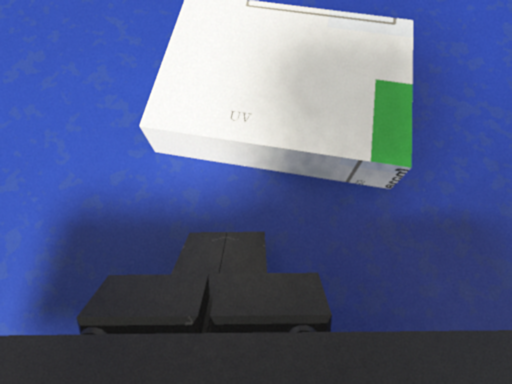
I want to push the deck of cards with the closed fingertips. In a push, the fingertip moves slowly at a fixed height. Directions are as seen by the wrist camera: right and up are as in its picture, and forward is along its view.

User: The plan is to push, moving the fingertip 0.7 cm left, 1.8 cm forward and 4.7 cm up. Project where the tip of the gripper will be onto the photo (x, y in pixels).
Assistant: [214, 120]

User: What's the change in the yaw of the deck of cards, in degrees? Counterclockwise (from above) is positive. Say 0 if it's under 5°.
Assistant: -17
